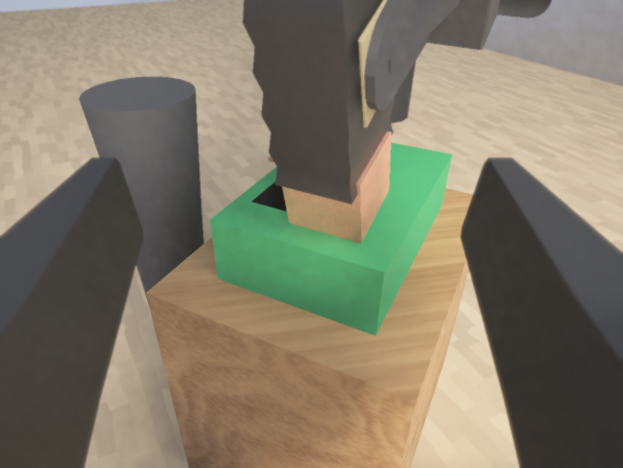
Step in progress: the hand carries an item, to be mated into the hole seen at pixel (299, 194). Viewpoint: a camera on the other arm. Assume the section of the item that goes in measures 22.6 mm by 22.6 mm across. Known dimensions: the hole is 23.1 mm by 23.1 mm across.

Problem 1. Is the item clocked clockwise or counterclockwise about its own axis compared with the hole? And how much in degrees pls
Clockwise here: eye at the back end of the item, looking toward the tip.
0 degrees

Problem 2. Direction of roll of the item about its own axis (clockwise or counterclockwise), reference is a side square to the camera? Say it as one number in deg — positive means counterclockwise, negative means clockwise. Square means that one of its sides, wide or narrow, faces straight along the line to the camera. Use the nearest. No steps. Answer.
-26

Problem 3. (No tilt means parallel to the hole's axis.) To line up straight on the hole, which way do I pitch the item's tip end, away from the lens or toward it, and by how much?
Toward the lens, 13°

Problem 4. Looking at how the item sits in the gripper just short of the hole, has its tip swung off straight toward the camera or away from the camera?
Its tip has swung 13° away from the camera.

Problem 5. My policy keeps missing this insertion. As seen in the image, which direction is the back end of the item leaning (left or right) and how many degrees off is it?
Left, 6 degrees

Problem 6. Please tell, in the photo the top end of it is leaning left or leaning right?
left

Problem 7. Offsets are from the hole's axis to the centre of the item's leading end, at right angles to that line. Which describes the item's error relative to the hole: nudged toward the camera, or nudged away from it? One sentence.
It's nudged toward the camera.

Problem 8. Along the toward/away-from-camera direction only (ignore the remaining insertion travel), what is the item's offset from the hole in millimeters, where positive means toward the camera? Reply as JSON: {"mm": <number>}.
{"mm": 13}
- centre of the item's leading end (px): (339, 208)
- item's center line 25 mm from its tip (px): (335, 140)
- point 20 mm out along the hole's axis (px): (300, 136)
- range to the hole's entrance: 15.2 cm
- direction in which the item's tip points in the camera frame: [0.11, 0.67, 0.73]
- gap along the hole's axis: 3 mm
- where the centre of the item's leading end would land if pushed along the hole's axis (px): (339, 216)
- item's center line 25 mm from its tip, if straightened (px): (344, 128)
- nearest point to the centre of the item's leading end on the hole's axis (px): (299, 186)
